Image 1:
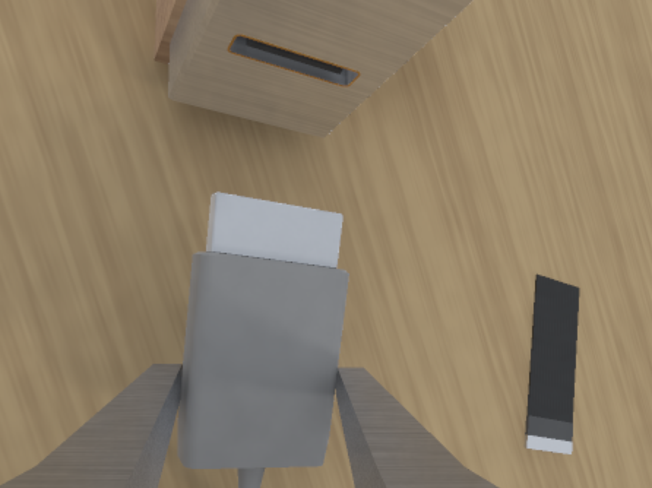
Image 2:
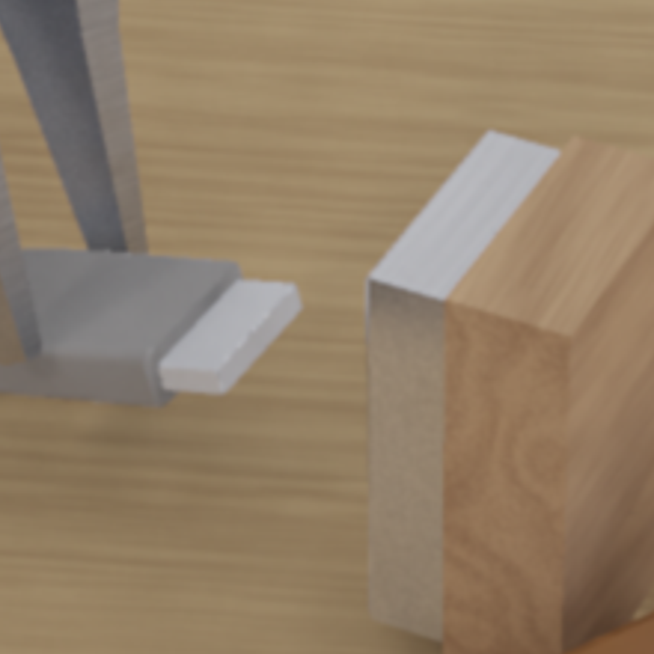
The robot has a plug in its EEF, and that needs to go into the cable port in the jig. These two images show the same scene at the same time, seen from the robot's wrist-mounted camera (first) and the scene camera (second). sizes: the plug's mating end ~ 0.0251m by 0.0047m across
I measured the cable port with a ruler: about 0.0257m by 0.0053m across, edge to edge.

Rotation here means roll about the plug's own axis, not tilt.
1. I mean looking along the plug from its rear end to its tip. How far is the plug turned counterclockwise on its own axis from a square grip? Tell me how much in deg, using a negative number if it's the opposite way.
-18

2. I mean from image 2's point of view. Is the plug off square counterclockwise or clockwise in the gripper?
counterclockwise

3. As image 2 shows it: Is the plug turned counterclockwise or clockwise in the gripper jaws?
counterclockwise
